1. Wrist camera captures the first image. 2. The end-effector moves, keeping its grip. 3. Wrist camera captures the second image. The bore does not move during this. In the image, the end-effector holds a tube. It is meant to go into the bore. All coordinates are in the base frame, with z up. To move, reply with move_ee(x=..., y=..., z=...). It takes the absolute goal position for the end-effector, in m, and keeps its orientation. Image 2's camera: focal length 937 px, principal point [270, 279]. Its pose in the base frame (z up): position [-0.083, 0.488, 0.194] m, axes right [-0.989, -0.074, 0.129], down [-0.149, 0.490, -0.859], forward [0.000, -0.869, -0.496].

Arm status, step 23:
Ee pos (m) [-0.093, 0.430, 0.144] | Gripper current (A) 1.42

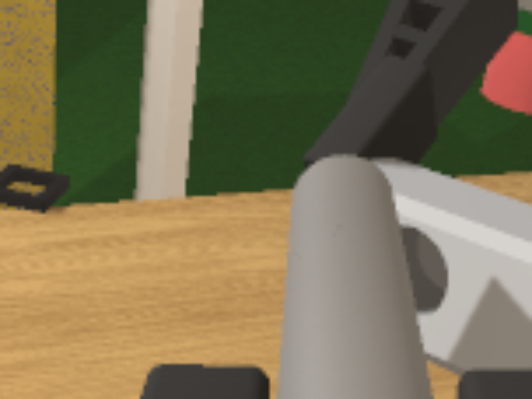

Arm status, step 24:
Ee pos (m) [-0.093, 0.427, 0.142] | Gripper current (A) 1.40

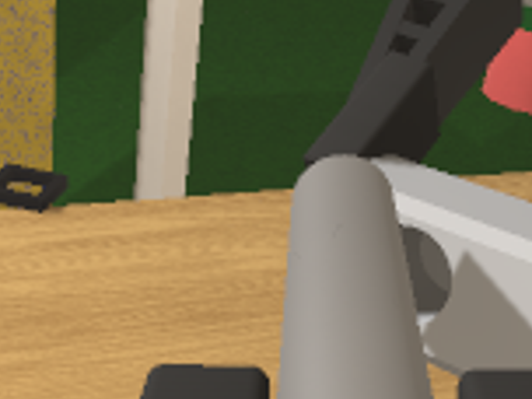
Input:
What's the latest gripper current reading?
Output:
1.40 A
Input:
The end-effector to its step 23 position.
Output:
move_ee(x=-0.093, y=0.430, z=0.144)
